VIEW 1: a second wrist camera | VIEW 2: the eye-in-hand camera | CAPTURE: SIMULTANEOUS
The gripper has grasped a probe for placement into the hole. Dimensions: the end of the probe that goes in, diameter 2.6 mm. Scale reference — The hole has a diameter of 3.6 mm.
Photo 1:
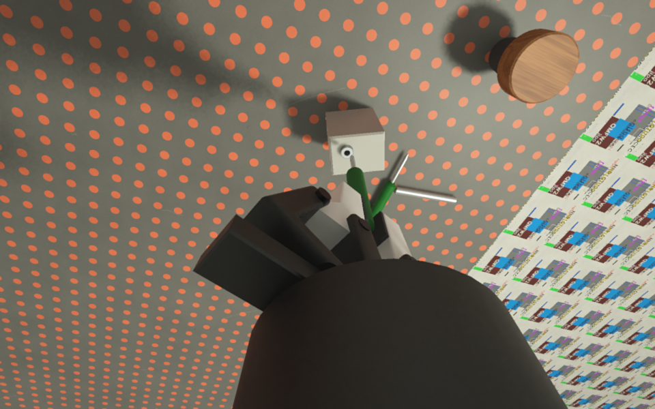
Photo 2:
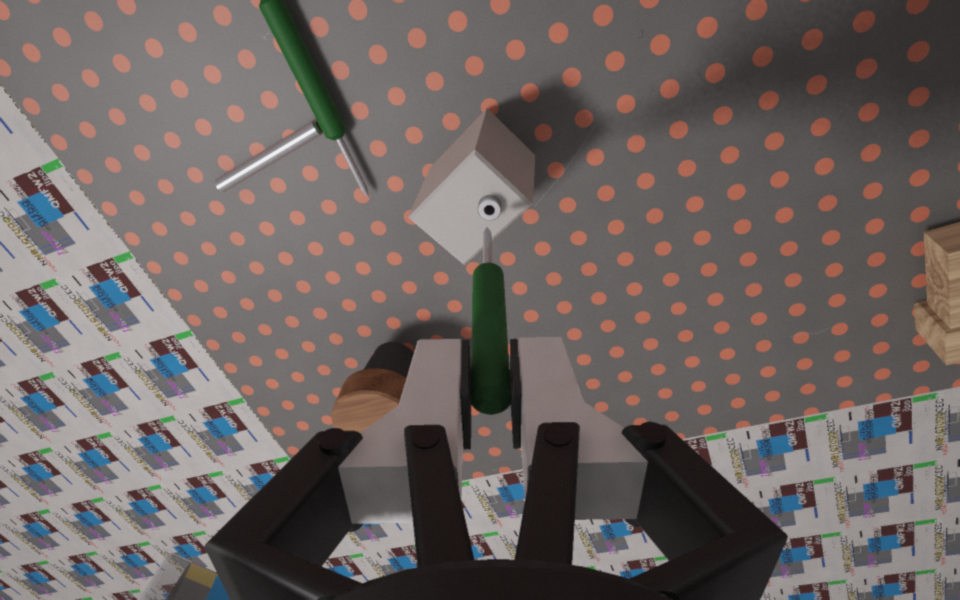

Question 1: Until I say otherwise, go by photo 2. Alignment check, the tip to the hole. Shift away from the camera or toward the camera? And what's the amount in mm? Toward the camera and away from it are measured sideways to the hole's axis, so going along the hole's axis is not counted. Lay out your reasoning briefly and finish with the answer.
Photo 2: tip at (487, 227), hole at (489, 210)
Photo 1: tip at (351, 155), hole at (347, 153)
Let g be the gap along the axis, d the offset away from photo 2's camera, and s the offset to the right in photo 2
s ≈ 0.3 mm
In photo 2 it looks 5.0 mm out along the axis: 0.43 g + 0.9 d = 5.0
In photo 1 it looks 1.6 mm out along the axis: 0.43 g - 0.38 d - 0.82 s = 1.6
Solving: g = 6.5 mm, d = 2.5 mm
So: Toward, 2.5 mm
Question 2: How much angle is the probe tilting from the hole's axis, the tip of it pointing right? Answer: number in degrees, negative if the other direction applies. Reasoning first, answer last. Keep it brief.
Tip at (487, 227)
50 mm back along its center line: (489, 329)
If it were straight, that would be at (468, 325)
The difference has a component of 21.0 px right
At about 4.35 px/mm, that's 21.0 / 4.35 = 4.8 mm
Its tail end leans asin(4.8 / 50) = 6° that way, so its tip points left
So: -6
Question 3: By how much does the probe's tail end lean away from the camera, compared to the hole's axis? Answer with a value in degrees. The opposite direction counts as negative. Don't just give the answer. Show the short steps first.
Tip at (487, 227)
50 mm back along its center line: (489, 329)
If it were straight, that would be at (468, 325)
The difference has a component of 1.4 px away from the camera
At about 3.5 px/mm, that's 1.4 / 3.5 = 0.4 mm
Its tail end leans asin(0.4 / 50) = 0° that way
So: 0
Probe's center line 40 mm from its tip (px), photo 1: (356, 186)
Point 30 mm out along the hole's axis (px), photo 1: (353, 178)
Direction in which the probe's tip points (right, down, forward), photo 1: [0.01, -0.48, 0.88]
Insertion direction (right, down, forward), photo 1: [-0.05, -0.55, 0.83]
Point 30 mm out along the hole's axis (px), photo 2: (480, 258)
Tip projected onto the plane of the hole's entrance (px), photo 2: (488, 217)
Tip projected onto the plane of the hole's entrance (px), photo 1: (350, 150)
